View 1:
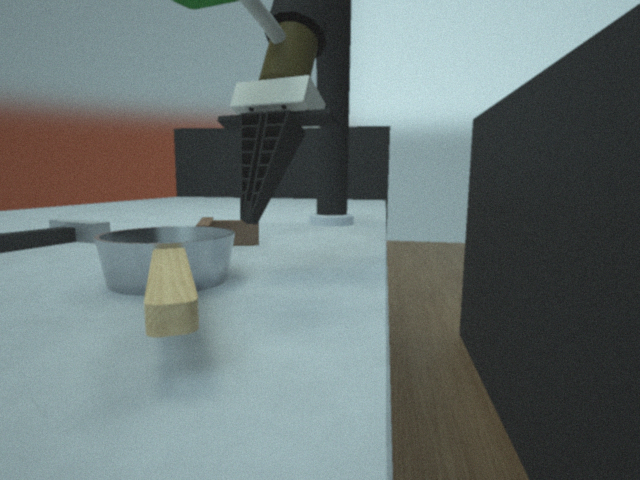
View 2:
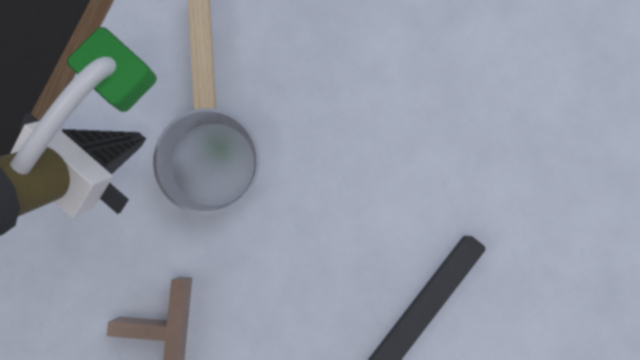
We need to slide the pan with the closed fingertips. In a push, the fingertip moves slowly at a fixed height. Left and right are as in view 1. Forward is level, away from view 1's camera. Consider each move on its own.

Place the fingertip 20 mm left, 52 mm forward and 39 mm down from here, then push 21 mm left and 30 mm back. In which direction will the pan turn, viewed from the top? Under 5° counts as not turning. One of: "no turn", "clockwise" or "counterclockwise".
no turn

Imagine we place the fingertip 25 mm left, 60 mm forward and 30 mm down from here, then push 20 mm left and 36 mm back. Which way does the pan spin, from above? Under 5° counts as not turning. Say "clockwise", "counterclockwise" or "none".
none

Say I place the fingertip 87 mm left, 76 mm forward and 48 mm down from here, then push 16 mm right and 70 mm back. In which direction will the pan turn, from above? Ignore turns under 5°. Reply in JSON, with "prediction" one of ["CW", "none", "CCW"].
{"prediction": "none"}
